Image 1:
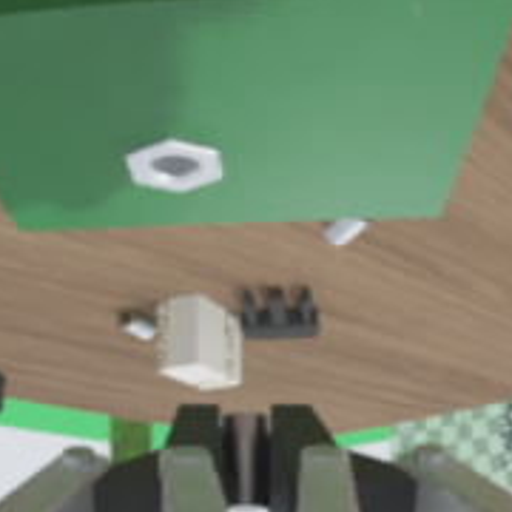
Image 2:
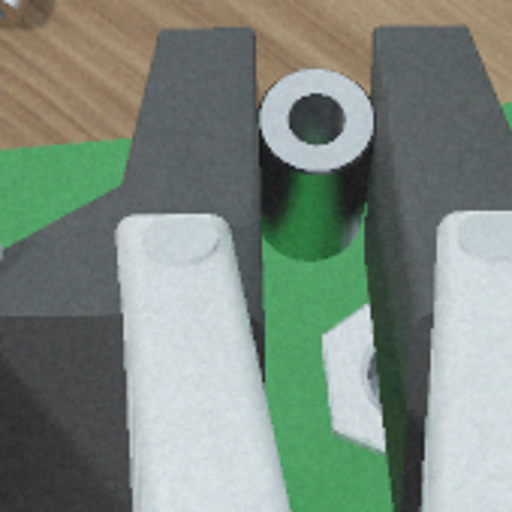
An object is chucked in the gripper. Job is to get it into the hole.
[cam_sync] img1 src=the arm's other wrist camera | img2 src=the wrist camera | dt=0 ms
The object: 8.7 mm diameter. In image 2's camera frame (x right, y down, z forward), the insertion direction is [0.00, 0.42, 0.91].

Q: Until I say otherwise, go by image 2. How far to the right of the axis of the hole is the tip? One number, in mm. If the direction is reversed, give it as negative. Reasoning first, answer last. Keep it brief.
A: Tip at [309, 211], hole at [414, 372]
Gap along the axis ≈ 51.3 mm
Pushed straight in, it lands at [292, 408]
Its miss has a component of 113.7 px to the left
Scale that way ≈ 9.5 px/mm
Offset = 113.7 / 9.5 = 12.0 mm
Answer: -12.0
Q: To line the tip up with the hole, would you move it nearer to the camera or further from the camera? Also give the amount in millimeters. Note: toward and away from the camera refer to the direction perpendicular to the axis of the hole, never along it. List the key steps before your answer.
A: Image 2: tip at [309, 211], hole at [414, 372]
Image 1: tip at [244, 417], hole at [174, 169]
Let g be the gap along the axis, d the offset away from image 2's camera, and s the offset to the right in image 2
s ≈ -12.0 mm
In image 2 it looks 10.3 mm out along the axis: 0.34 g + 0.94 d + 0.08 s = 10.3
In image 1 it looks 43.0 mm out along the axis: 0.88 g + 0.47 d - 0.08 s = 43.0
Solving: g = 51.3 mm, d = -6.6 mm
Answer: Further, 6.6 mm
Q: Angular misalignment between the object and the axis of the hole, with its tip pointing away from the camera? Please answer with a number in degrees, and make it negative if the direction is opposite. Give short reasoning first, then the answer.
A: If it were straight, the object would be seen about 24° from end-on
It's seen about 24° from end-on
Its rear end leans 24 - 24 = 0°
Answer: 0
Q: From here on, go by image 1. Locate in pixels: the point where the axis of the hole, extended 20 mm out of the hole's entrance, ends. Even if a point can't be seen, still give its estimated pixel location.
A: [173, 260]
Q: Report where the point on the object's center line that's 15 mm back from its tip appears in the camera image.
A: [245, 501]
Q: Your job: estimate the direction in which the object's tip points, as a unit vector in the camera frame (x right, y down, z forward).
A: [0.00, -0.95, 0.32]
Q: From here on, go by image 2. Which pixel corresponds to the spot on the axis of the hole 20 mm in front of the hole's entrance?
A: [431, 304]
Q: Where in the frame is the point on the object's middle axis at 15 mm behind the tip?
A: [316, 128]
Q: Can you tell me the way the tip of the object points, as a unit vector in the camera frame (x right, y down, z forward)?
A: [0.00, 0.42, 0.91]
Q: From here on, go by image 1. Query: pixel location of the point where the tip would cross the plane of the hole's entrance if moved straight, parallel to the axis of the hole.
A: [239, 159]
